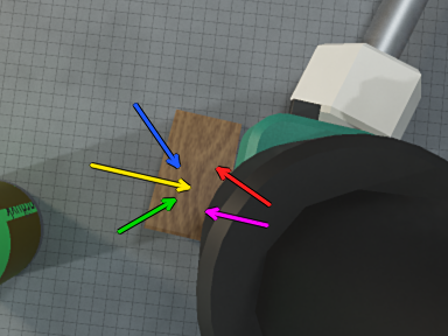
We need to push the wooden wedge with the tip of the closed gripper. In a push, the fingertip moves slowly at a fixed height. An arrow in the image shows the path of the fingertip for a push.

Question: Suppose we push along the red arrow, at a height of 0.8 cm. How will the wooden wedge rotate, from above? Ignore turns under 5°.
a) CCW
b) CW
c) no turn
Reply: a
